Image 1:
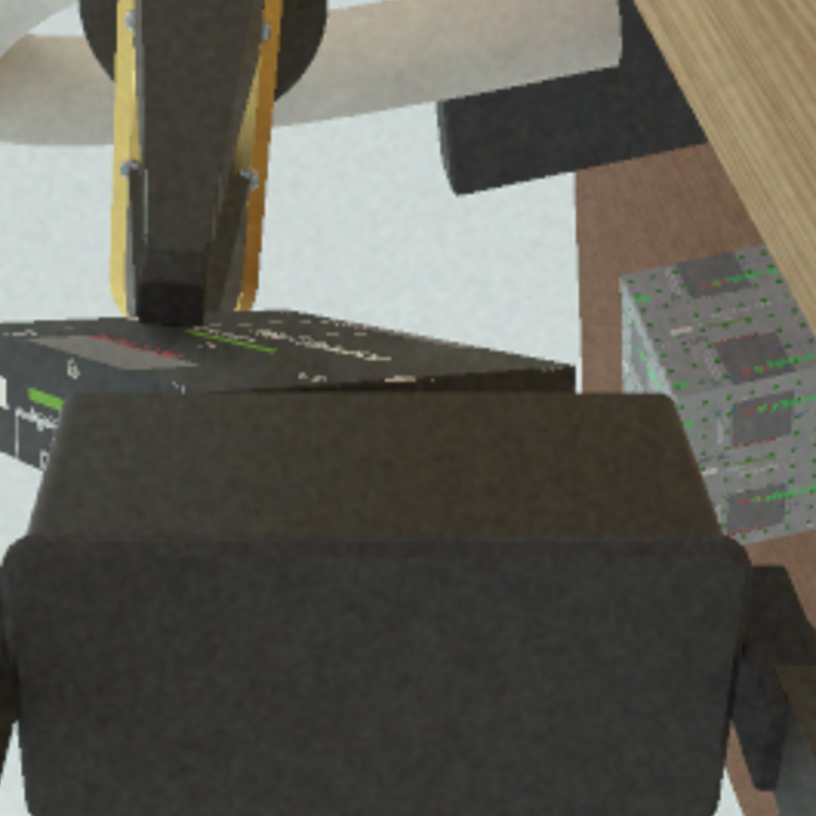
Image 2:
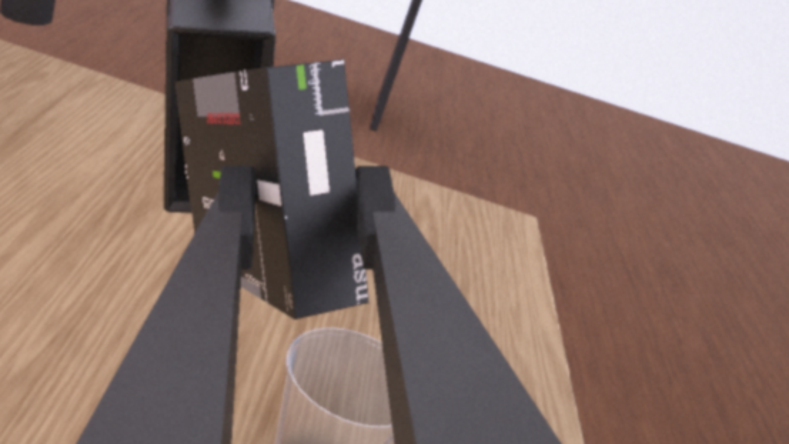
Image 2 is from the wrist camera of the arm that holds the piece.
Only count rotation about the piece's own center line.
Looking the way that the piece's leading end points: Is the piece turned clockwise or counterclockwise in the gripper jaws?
counterclockwise
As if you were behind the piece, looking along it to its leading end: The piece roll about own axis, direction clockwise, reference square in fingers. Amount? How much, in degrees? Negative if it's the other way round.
-6.8
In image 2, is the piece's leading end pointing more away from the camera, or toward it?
away
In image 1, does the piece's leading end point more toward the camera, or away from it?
toward
